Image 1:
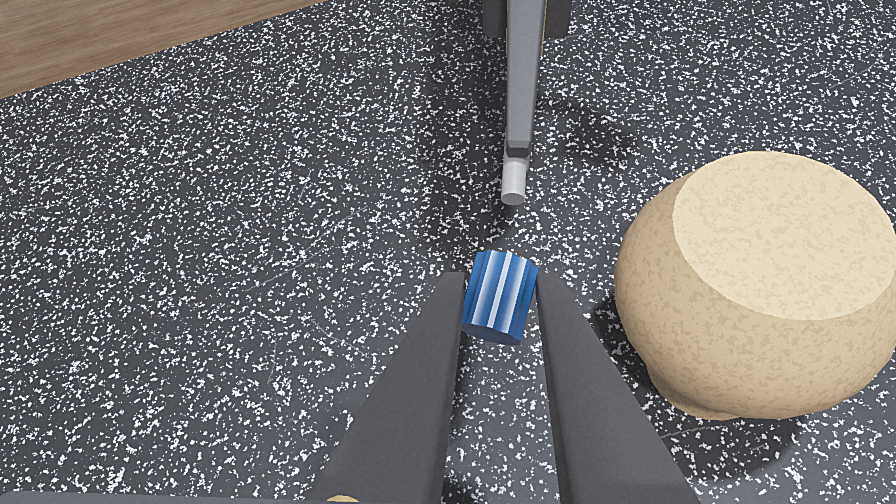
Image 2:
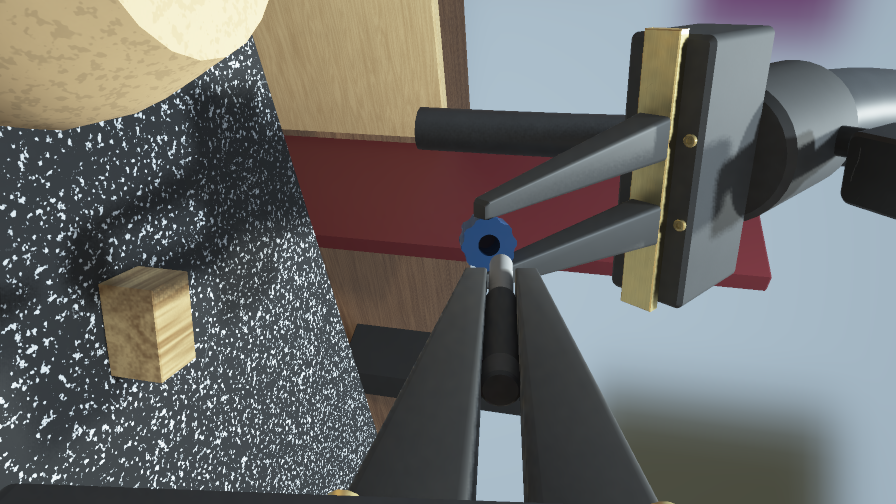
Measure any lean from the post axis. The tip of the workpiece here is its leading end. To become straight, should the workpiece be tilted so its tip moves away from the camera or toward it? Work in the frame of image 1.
It should be tilted so its tip moves away from the camera.
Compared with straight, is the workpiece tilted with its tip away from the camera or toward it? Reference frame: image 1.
It's tilted with its tip toward the camera.
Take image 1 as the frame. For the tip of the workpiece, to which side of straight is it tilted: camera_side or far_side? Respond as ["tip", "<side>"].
["tip", "camera_side"]
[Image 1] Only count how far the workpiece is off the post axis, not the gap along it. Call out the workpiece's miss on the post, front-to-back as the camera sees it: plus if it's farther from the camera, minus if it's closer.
+4 mm
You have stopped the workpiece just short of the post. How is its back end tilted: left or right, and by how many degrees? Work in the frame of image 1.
Left, 11°
